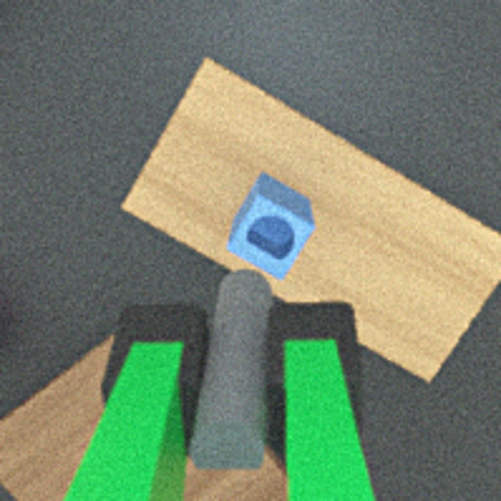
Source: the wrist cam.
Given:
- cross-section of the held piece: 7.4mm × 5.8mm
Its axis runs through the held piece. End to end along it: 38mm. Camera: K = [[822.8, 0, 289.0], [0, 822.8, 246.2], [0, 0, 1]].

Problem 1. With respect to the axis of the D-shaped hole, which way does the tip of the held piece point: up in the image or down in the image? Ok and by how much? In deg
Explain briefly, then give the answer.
Tip at (245, 292)
30 mm back along its center line: (232, 408)
If it were straight, that would be at (235, 376)
The difference has a component of 31.9 px down in the image
At about 8.58 px/mm, that's 31.9 / 8.58 = 3.7 mm
Its back end leans asin(3.7 / 30) = 7° that way, so its tip points up in the image
So: up, 7°
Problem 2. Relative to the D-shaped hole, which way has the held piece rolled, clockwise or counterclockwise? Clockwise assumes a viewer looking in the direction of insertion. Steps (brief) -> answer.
Across its tip, its midline runs from (220, 292) to (271, 292)
Matched to the D-shaped hole, that would run from (223, 280) to (268, 304)
So it's rolled about 32° counterclockwise
So: counterclockwise
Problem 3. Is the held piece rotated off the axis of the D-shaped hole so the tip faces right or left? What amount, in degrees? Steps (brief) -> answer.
Tip at (245, 292)
30 mm back along its center line: (232, 408)
If it were straight, that would be at (235, 376)
The difference has a component of 3.4 px left
At about 9.28 px/mm, that's 3.4 / 9.28 = 0.4 mm
Its back end leans asin(0.4 / 30) = 1° that way, so its tip points right
So: right, 1°
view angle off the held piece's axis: 25°
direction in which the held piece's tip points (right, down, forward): [0.00, -0.37, 0.93]
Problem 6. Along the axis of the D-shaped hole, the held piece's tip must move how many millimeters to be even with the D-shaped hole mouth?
Hard to tell when looking along the axis: about 8 to 22 mm. A side view would help.
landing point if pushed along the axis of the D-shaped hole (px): (250, 255)
